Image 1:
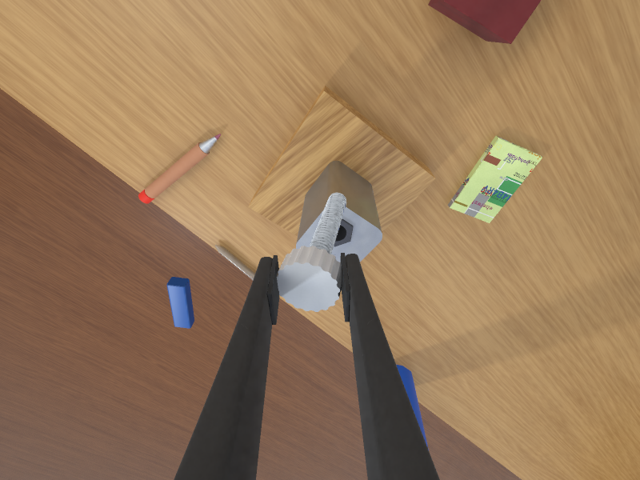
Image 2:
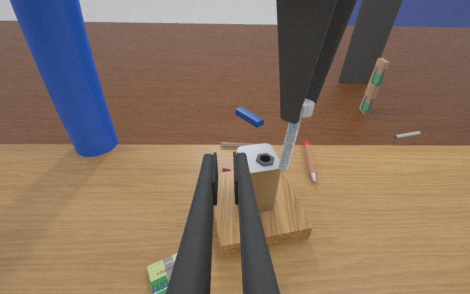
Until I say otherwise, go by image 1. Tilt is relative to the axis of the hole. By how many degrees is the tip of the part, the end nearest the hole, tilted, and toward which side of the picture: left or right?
9° to the right
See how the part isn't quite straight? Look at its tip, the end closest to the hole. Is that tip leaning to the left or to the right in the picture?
Right
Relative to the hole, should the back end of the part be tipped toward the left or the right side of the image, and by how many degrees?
Toward the right side, 9 degrees
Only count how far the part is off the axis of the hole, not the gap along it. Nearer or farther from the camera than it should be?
nearer
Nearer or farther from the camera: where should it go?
farther
